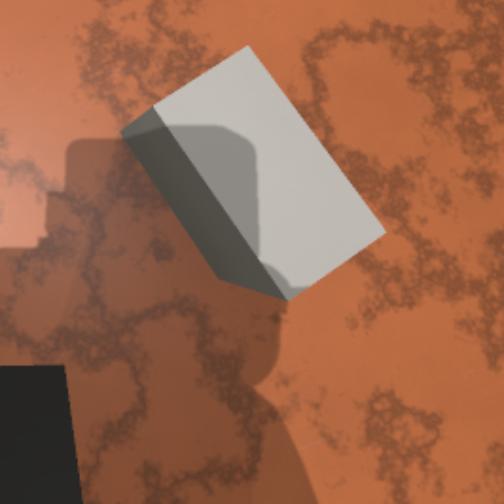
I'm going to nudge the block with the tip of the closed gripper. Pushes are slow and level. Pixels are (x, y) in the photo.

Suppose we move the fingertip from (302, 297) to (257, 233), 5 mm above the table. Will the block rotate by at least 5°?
No
